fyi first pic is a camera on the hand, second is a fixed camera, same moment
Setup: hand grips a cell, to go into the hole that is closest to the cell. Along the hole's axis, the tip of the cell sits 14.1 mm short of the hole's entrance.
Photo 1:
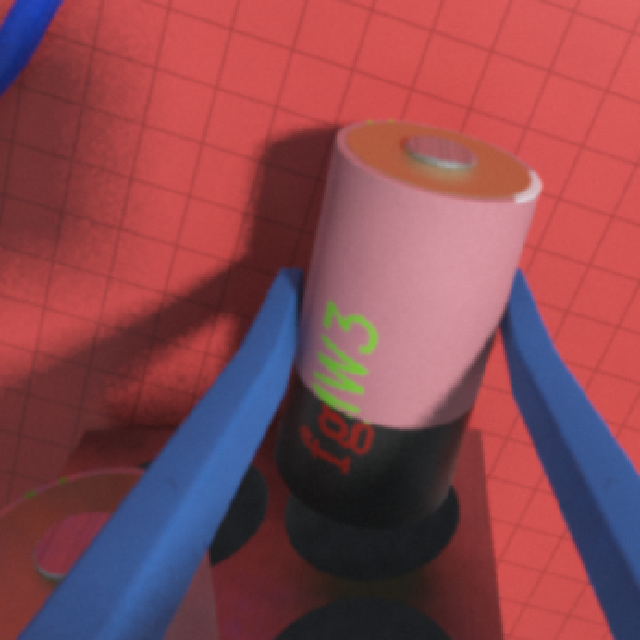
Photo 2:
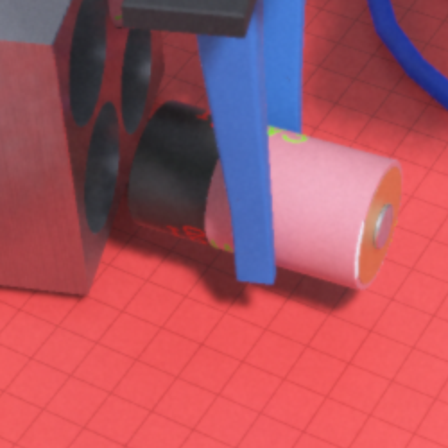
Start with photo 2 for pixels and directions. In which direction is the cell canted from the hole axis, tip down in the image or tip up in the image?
Up
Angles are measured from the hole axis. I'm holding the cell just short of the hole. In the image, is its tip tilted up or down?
Up
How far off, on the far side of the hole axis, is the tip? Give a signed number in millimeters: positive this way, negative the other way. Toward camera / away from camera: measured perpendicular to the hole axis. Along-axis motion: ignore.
-1.2
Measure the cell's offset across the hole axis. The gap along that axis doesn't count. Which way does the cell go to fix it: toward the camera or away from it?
Away from the camera, 1.2 mm.
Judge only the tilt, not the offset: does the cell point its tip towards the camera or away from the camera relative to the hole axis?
Away
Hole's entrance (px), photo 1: (372, 508)
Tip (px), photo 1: (363, 460)
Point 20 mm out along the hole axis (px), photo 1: (369, 424)
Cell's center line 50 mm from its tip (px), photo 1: (424, 218)
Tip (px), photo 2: (156, 162)
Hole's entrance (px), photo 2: (102, 167)
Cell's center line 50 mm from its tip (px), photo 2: (338, 213)
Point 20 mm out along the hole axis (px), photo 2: (178, 175)
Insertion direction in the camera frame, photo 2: [-0.98, -0.10, 0.16]
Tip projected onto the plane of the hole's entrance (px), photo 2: (102, 156)
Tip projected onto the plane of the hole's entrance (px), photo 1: (365, 519)
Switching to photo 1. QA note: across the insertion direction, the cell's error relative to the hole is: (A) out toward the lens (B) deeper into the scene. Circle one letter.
A
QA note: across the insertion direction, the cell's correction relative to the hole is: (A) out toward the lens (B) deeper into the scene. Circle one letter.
B
